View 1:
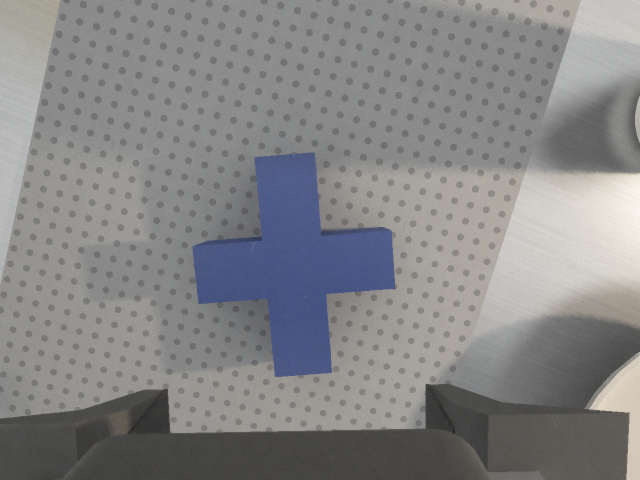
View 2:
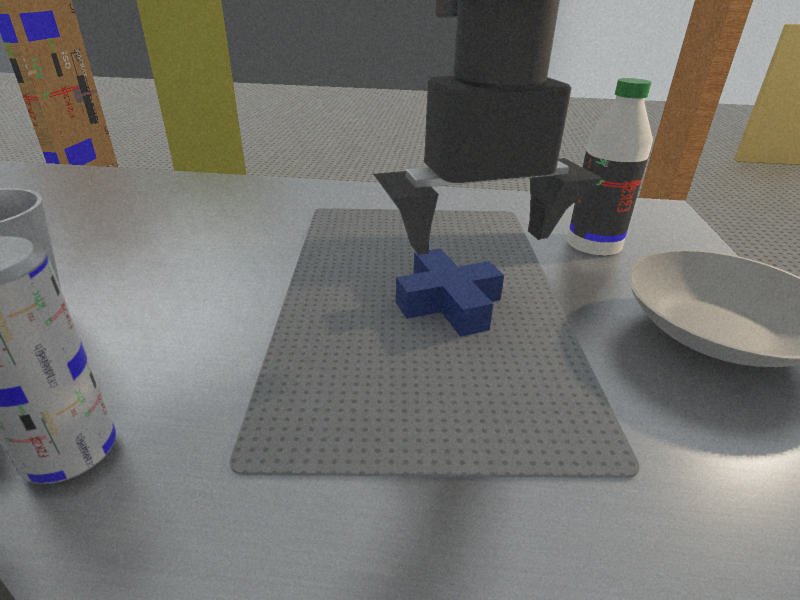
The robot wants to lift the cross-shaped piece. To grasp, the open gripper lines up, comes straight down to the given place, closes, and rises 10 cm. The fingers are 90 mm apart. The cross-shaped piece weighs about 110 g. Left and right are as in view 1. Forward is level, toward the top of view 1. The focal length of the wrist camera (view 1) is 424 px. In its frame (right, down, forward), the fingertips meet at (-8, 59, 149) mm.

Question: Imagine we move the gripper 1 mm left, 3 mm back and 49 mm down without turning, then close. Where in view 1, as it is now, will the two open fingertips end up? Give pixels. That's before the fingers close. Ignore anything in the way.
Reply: (203, 365) and (396, 362)

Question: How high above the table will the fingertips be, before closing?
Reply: 31 mm

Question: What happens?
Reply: The fingers miss it, and close on air.
